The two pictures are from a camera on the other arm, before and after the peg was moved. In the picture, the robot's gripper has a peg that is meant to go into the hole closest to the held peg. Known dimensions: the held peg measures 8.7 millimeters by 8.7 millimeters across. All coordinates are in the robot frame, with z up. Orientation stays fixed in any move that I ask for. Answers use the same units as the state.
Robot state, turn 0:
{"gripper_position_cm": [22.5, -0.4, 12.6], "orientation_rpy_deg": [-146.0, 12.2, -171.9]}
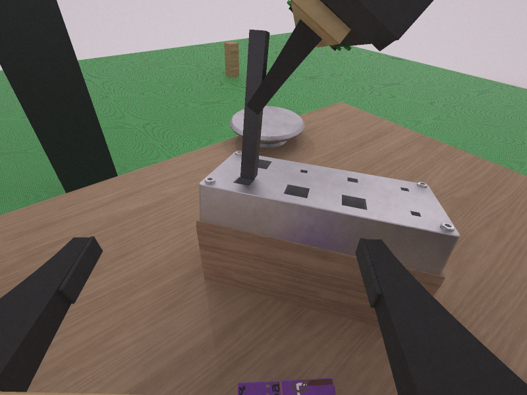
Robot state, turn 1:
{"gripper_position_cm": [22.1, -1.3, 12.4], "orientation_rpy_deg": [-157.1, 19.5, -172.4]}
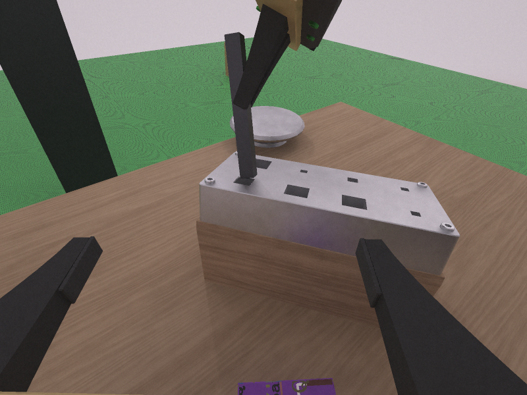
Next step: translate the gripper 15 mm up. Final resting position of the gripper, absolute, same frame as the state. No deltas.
[22.1, -1.3, 13.9]

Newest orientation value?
[-157.1, 19.5, -172.4]
